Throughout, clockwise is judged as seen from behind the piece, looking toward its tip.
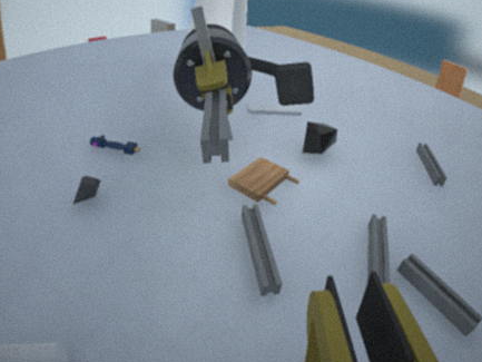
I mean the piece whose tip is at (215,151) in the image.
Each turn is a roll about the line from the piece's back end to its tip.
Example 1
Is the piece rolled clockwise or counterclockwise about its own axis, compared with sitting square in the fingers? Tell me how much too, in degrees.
Counterclockwise, 9°
